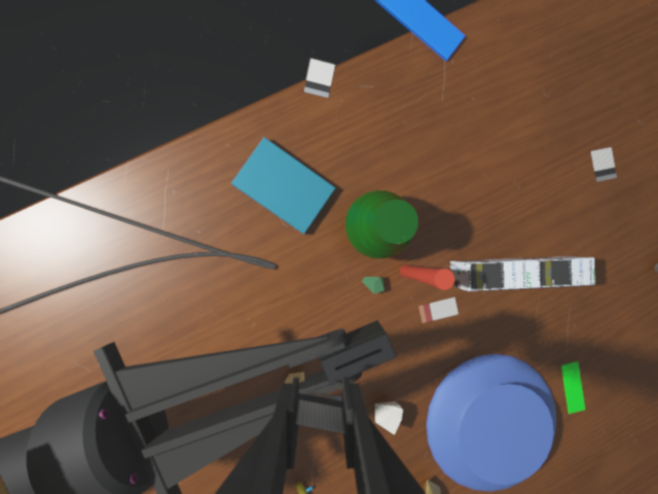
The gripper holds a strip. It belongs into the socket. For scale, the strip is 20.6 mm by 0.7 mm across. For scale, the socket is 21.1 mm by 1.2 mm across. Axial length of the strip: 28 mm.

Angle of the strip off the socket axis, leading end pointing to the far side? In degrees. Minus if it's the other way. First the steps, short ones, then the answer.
Leading end at (320, 393)
20 mm back along its center line: (320, 416)
If it were straight, that would be at (320, 416)
The difference has a component of 0.0 px to the near side
At about 2.97 px/mm, that's 0.0 / 2.97 = 0.0 mm
Its back end leans asin(0.0 / 20) = 0° that way
=> 0
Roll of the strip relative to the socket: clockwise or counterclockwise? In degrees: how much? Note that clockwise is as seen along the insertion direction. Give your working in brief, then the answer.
Across its leading end, its midline runs from (294, 388) to (346, 398)
Matched to the socket, that would run from (295, 404) to (344, 383)
So it's rolled about 34° clockwise
=> 34° clockwise
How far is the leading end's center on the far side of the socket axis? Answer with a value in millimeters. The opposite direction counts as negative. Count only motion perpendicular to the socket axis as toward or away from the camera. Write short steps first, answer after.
Leading end at (320, 393), socket at (358, 359)
Gap along the axis ≈ 20.4 mm
Pushed straight in, it lands at (320, 375)
Its miss has a component of 10.3 px to the far side
Scale that way ≈ 2.31 px/mm
Offset = 10.3 / 2.31 = 4.5 mm
=> 4.5
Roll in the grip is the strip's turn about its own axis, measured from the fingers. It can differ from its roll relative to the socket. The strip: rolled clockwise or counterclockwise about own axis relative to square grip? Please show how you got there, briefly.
Across its leading end, its midline runs from (294, 388) to (346, 398)
Square in the fingers, that would run from (293, 393) to (346, 393)
So it's rolled about 11° clockwise
=> Clockwise
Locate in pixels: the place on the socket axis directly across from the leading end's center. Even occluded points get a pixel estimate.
(363, 375)
